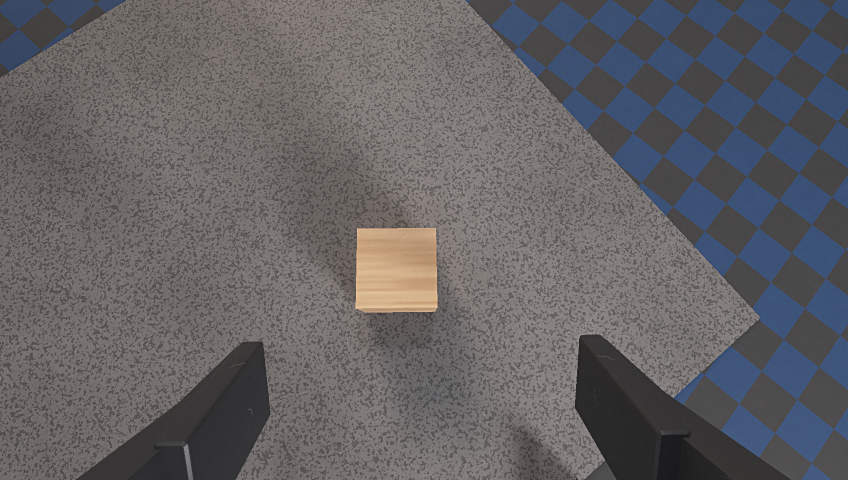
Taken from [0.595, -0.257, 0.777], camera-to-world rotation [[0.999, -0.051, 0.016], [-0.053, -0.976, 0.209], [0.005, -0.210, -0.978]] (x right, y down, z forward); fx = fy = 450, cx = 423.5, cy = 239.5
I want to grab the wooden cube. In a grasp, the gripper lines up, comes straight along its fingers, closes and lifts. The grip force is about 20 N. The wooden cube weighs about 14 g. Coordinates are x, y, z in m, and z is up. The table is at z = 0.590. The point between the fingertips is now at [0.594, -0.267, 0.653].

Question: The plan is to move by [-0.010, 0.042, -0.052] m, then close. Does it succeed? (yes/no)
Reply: yes

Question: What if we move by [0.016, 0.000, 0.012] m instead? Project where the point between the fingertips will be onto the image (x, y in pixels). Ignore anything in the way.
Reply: [487, 376]

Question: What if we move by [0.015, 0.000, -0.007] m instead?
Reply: [477, 370]

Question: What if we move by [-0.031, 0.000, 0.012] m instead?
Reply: [290, 387]

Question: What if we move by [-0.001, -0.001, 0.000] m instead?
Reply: [419, 379]

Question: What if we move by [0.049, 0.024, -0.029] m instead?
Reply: [562, 286]

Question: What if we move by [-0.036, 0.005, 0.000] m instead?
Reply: [288, 365]
